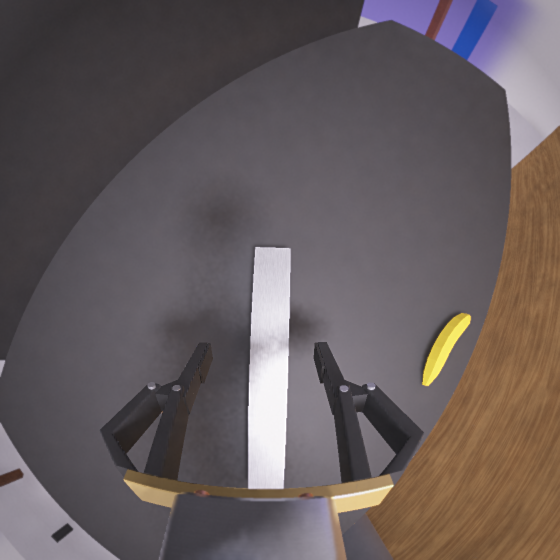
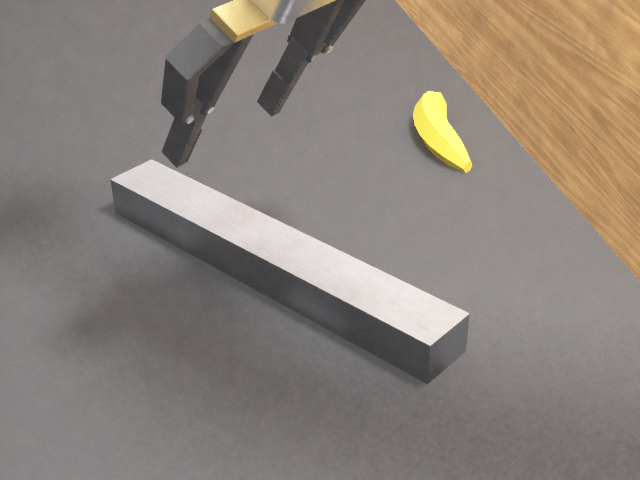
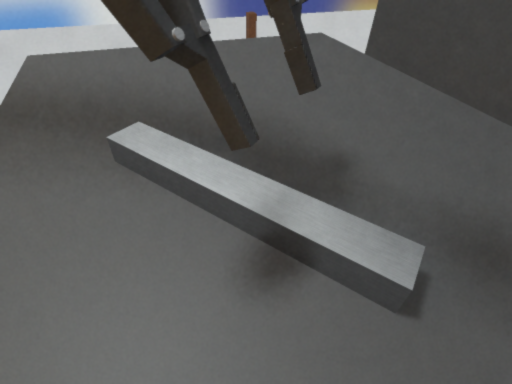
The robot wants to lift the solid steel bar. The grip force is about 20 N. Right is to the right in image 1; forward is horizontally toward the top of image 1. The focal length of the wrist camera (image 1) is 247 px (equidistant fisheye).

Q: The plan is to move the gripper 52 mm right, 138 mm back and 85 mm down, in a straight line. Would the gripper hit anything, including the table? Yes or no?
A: Yes

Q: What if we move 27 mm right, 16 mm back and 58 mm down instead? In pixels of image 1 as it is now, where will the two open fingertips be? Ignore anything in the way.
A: (255, 365) and (331, 363)

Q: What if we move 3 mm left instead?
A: (207, 350) and (309, 350)

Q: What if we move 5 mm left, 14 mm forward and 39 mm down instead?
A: (217, 332) and (300, 332)

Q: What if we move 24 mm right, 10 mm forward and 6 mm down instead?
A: (246, 338) and (344, 335)
